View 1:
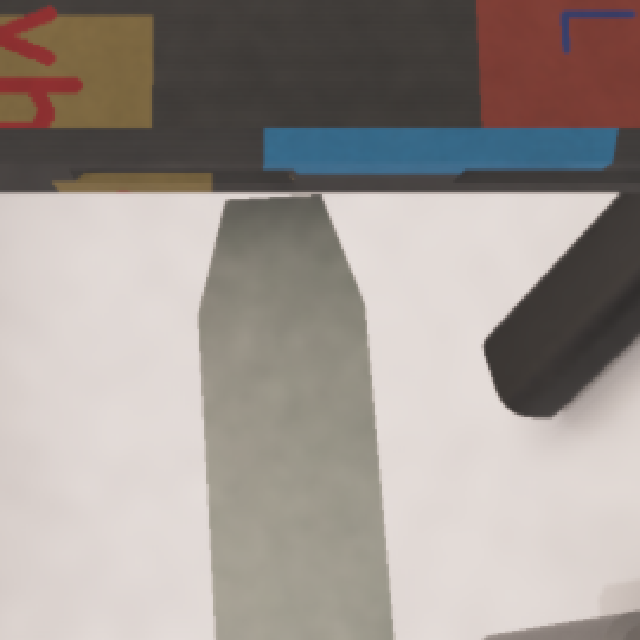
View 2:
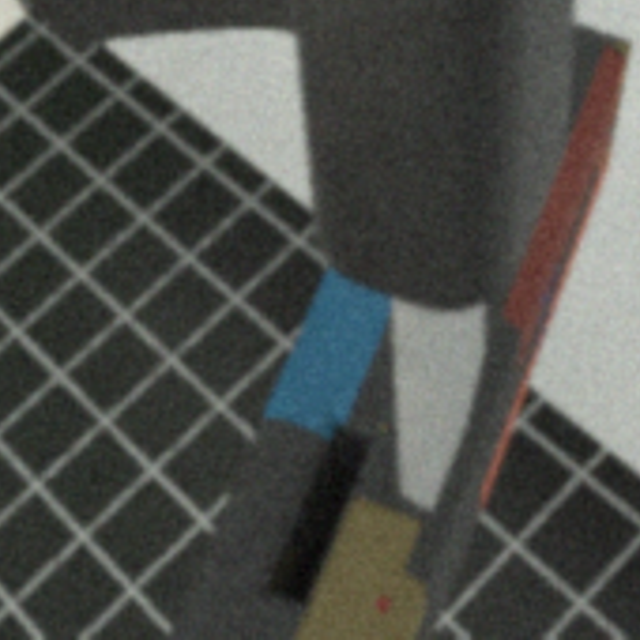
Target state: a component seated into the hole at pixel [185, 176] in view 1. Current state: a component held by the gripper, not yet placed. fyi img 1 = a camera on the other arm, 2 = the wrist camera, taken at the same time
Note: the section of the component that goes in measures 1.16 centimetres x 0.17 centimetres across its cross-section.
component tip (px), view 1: (273, 198)
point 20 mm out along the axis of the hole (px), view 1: (183, 490)
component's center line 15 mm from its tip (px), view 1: (288, 414)
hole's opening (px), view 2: (320, 508)
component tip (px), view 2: (443, 465)
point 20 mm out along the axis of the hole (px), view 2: (313, 419)
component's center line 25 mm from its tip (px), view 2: (442, 317)
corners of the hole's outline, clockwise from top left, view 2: (335, 418), (374, 433), (304, 603), (264, 587)
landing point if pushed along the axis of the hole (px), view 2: (443, 466)
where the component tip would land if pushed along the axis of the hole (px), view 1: (273, 193)

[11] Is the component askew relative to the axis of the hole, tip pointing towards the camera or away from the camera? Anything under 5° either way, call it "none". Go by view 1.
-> none

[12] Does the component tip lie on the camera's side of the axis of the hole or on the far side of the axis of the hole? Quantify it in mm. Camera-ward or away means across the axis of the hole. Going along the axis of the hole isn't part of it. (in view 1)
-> 7.3 mm to the far side

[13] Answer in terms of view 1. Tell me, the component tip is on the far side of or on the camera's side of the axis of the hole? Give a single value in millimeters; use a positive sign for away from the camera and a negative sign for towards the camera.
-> 7.3
